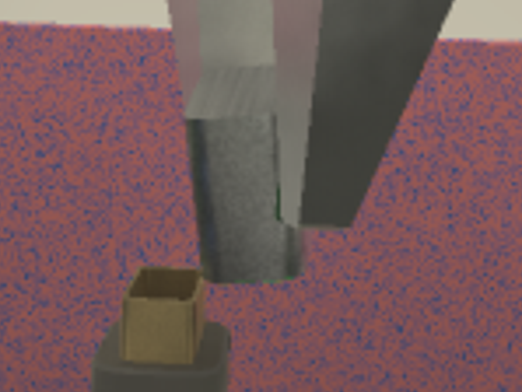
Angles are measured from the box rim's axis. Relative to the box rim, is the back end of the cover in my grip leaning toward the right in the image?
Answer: No

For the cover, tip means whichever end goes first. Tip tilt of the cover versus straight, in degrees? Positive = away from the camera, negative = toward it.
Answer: +8°

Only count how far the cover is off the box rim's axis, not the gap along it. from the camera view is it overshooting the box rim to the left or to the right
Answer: to the right

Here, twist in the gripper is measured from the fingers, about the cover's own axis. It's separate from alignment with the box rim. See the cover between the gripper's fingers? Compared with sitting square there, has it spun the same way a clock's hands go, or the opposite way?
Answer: It has spun the same way as a clock's hands, by 24°.
